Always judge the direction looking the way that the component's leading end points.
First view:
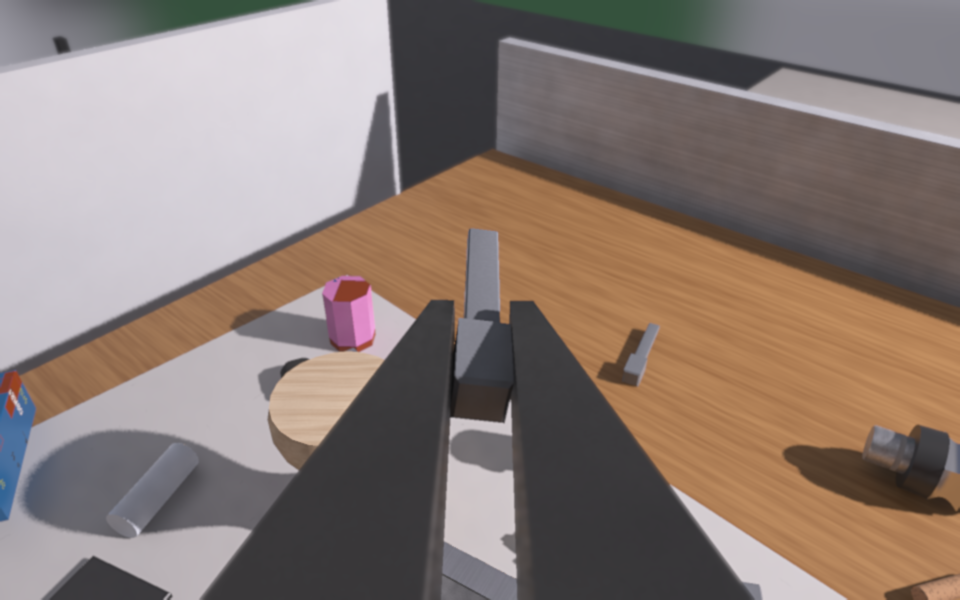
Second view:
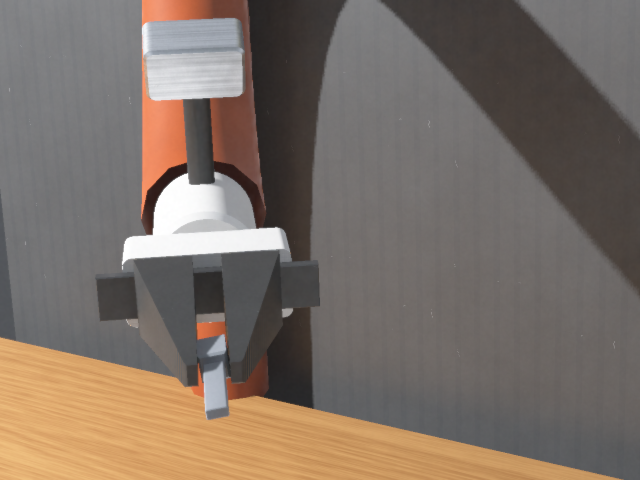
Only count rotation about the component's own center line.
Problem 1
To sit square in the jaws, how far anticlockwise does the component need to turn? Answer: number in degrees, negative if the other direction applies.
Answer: +8
